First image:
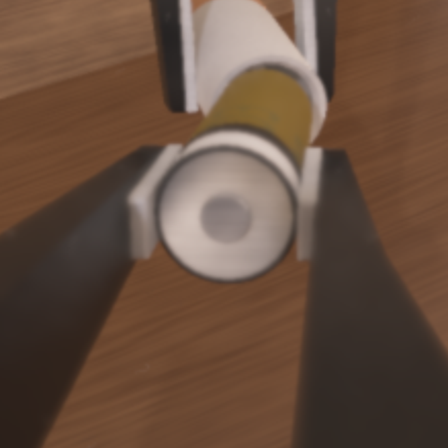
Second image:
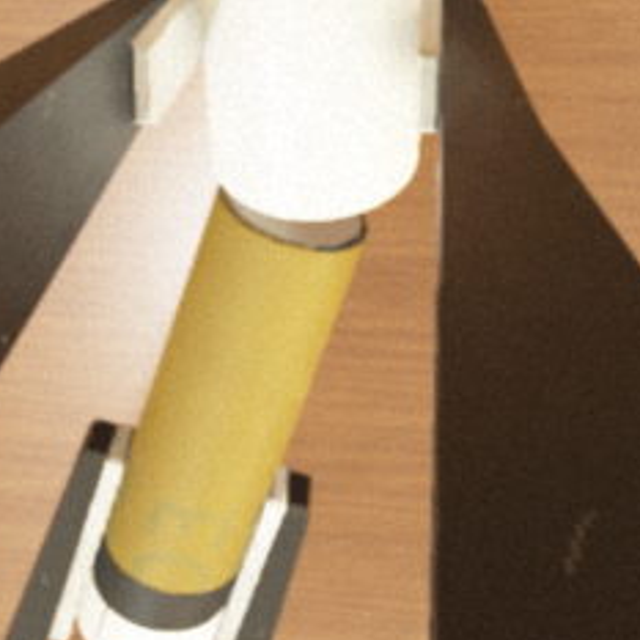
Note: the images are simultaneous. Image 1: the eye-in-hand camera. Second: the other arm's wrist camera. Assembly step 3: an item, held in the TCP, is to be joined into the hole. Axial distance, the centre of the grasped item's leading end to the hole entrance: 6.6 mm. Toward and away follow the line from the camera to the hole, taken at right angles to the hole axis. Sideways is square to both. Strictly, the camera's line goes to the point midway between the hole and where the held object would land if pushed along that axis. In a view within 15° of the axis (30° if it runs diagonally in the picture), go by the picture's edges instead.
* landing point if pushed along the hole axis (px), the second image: [292, 161]
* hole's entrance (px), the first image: [269, 111]
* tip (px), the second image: [294, 204]
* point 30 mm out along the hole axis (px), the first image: [311, 182]
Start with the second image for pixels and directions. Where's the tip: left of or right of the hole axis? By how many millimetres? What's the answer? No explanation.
left, 2.8 mm
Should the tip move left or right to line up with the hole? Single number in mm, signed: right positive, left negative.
2.8
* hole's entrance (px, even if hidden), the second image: [316, 151]
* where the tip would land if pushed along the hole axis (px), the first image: [256, 103]
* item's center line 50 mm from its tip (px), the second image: [177, 532]
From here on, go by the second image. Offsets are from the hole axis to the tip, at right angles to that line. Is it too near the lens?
Yes
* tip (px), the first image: [264, 117]
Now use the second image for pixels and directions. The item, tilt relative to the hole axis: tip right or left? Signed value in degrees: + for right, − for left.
19
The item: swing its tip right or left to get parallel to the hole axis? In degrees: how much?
left, 19 deg
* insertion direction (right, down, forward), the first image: [-0.32, -0.48, 0.81]
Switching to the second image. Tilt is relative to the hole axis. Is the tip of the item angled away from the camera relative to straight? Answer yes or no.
yes
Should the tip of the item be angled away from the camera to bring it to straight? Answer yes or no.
no
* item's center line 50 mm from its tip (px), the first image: [238, 185]
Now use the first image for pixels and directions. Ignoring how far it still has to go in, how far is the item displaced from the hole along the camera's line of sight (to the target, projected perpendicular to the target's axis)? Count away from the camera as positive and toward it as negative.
-2.9 mm
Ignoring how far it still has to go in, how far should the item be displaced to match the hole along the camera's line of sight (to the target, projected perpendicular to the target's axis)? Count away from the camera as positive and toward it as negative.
+2.9 mm
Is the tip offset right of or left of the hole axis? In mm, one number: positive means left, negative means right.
1.3
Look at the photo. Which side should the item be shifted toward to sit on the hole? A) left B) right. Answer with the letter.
B
